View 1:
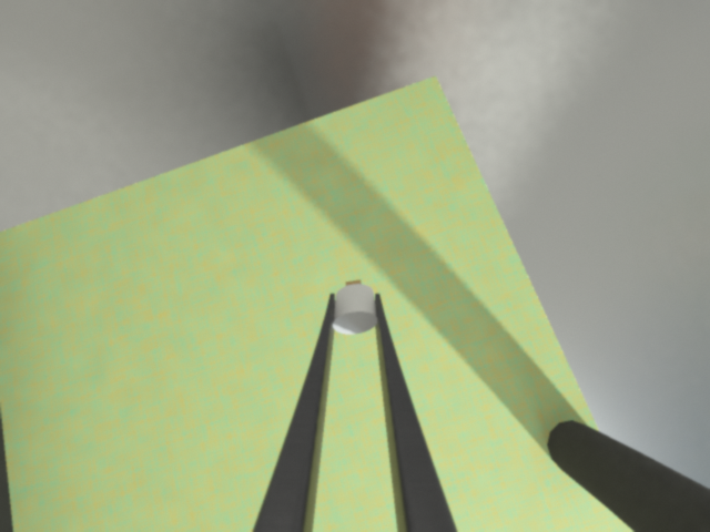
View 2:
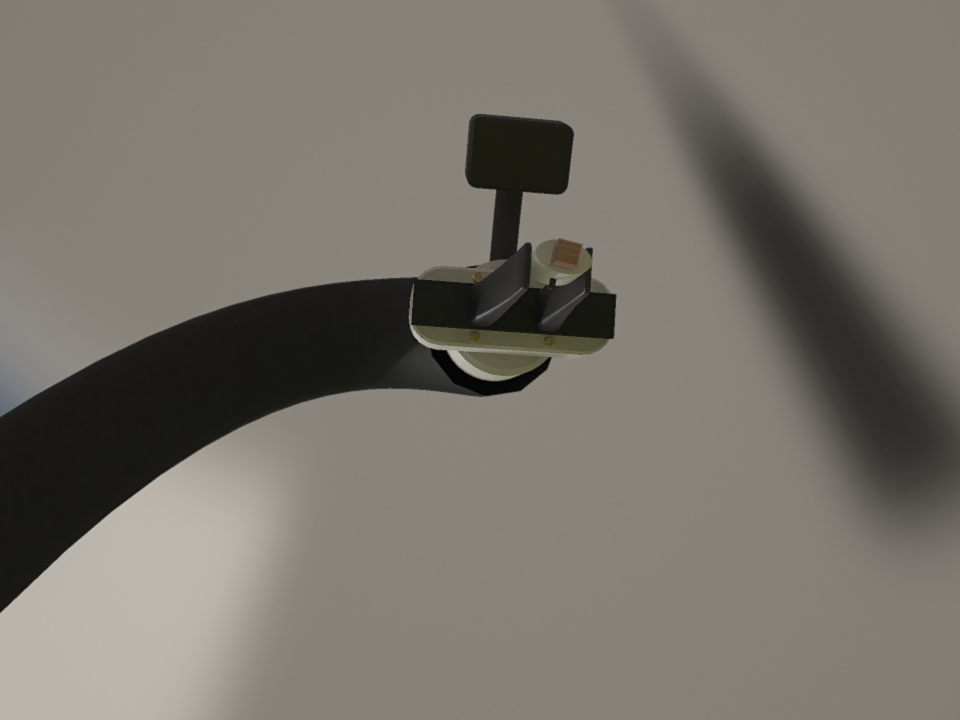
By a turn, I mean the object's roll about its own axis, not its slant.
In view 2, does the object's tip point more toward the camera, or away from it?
Toward
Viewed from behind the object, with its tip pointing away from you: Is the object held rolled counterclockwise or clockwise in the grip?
Counterclockwise
